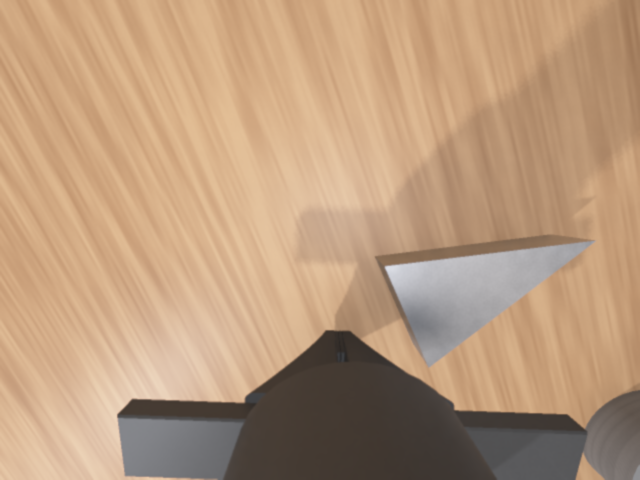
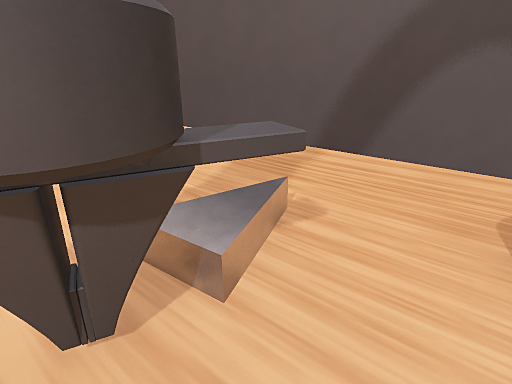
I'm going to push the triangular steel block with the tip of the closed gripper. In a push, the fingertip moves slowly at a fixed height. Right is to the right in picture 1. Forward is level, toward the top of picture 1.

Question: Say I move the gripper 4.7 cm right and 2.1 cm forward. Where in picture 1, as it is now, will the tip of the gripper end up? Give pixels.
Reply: (436, 302)

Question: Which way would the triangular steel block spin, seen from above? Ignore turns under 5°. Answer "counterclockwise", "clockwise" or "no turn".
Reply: counterclockwise
